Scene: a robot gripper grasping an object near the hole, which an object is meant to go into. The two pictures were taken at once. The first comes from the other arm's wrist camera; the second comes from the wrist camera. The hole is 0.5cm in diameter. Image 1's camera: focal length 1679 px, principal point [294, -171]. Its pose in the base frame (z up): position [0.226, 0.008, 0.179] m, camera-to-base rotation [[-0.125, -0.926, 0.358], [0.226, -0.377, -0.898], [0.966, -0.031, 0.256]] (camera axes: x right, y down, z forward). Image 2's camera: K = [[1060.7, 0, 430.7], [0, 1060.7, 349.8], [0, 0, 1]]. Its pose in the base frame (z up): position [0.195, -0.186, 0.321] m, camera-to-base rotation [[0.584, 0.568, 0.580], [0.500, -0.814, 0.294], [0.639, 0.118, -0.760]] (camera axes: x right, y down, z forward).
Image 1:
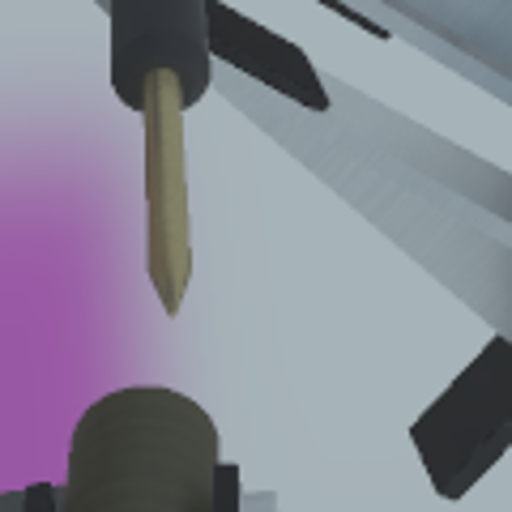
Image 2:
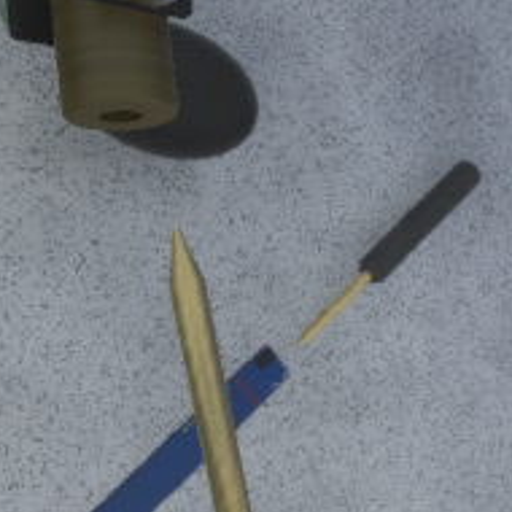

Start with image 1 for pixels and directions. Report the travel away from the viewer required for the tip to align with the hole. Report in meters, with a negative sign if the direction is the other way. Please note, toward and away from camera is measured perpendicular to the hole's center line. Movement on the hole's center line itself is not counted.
+0.0045

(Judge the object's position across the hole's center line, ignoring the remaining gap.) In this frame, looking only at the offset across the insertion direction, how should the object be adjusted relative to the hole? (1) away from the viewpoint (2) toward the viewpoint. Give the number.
1

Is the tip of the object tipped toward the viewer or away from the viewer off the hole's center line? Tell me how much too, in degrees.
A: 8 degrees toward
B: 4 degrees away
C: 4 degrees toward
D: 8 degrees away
D

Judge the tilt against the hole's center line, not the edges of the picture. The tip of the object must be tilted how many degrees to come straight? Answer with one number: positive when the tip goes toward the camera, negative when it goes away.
+8°
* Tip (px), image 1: [172, 316]
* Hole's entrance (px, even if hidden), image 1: [145, 447]
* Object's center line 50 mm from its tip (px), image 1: [159, 35]
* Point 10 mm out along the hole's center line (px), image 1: [150, 378]
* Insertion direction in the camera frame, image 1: [0.04, 0.28, -0.96]
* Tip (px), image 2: [175, 228]
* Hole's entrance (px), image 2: [121, 116]
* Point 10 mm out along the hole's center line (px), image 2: [129, 202]
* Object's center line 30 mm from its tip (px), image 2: [226, 478]
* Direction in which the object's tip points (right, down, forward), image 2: [-0.18, -0.98, -0.10]
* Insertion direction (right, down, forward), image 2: [-0.11, -0.99, 0.03]
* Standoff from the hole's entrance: 0.0133 m
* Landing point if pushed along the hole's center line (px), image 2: [164, 115]
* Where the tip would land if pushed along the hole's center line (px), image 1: [168, 403]

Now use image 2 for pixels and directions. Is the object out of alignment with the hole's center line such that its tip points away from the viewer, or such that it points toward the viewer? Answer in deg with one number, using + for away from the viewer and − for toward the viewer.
-7

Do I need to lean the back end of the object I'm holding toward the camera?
Yes.
